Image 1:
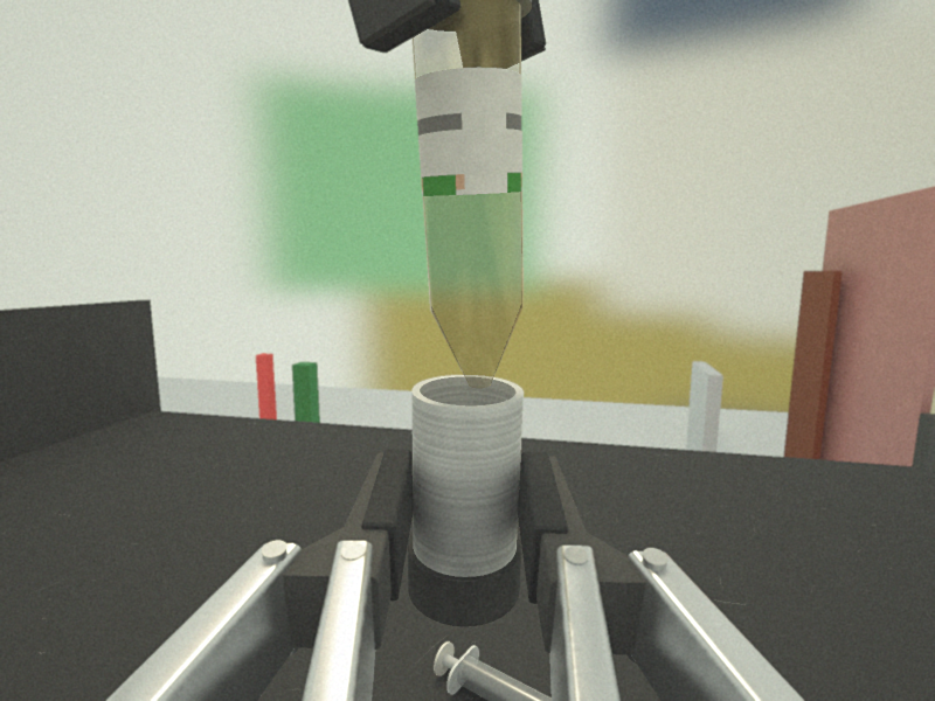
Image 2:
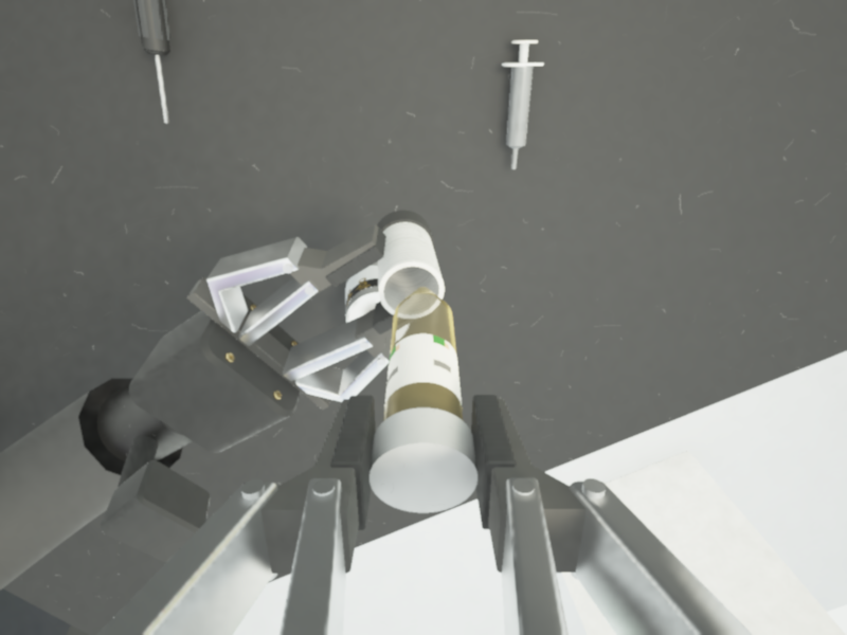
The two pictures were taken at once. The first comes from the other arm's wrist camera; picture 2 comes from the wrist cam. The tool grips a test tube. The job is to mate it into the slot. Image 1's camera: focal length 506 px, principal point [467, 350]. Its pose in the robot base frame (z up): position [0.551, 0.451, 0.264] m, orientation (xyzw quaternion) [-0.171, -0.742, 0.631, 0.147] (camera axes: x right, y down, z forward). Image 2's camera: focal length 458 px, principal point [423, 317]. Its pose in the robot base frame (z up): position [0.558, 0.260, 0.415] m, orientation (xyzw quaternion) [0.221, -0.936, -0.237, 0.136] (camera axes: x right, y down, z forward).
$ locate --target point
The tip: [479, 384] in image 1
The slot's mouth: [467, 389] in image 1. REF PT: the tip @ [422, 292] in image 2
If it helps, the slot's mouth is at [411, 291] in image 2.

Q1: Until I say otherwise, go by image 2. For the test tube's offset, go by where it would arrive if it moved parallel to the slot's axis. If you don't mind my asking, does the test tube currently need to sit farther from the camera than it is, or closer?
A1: closer
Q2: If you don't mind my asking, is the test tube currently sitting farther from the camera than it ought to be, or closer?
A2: farther
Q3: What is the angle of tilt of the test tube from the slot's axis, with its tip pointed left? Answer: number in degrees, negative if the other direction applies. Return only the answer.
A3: -6
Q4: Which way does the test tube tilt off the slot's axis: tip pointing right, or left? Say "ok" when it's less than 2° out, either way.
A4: Right
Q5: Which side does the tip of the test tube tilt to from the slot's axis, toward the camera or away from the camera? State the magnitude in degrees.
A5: Away, 1°
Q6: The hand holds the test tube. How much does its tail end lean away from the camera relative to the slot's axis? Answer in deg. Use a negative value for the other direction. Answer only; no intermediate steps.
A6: -1
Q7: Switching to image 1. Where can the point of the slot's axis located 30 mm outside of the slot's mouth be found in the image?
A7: [470, 276]
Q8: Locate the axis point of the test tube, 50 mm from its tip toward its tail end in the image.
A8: [472, 193]
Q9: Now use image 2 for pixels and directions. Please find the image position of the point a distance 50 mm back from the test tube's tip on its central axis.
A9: [423, 361]
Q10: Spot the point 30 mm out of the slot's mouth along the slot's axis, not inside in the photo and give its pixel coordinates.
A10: [418, 329]
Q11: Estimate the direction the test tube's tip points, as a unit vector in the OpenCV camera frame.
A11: [0.00, -0.55, 0.84]
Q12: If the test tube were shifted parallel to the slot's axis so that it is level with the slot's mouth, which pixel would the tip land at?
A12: [422, 291]
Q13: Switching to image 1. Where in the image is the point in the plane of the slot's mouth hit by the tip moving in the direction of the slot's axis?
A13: [479, 385]
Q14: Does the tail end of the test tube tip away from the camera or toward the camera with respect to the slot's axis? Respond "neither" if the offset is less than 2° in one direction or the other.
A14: Toward
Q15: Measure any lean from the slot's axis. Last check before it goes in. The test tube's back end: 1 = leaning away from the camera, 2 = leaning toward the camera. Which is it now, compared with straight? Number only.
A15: 2
